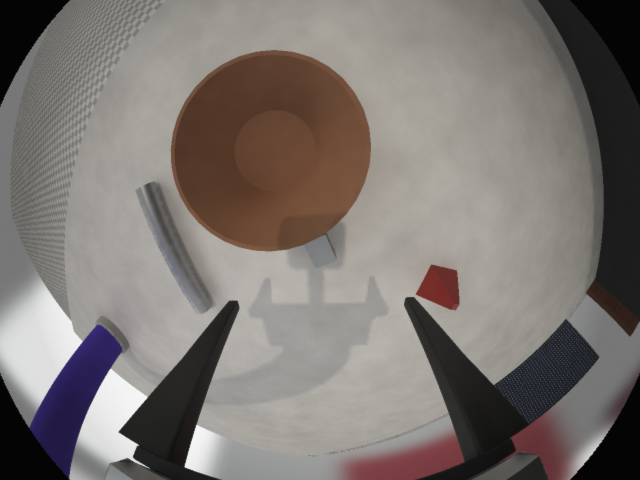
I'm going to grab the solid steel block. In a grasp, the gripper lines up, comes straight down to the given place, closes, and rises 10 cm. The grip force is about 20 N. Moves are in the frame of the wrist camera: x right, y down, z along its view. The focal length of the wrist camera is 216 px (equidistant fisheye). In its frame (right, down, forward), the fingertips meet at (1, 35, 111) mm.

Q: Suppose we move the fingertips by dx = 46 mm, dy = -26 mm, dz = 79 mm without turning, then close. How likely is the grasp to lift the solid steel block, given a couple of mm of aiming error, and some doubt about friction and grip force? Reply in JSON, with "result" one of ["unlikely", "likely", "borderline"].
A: {"result": "unlikely"}
